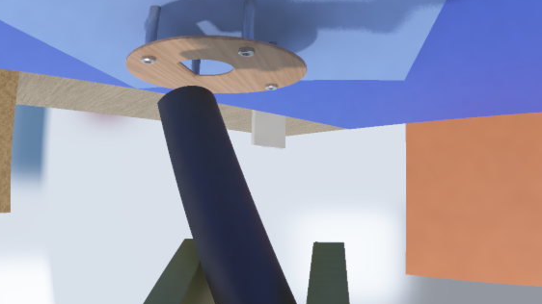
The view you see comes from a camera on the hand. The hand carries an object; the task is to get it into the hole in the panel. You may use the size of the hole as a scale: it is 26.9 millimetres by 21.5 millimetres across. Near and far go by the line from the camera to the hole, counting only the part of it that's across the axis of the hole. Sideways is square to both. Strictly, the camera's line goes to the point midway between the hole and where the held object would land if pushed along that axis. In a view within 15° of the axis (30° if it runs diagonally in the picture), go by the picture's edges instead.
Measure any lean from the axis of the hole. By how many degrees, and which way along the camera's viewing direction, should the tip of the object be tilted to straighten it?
32° toward the camera
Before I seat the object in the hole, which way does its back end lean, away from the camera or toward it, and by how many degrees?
Toward the camera, by 32 degrees.
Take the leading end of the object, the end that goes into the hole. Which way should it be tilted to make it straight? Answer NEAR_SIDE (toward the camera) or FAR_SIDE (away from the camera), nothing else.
NEAR_SIDE
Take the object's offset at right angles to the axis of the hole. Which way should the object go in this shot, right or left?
It should go right.
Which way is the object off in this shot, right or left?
It's off to the left.
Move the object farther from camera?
Yes
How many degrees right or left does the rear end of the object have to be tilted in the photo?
15° left.
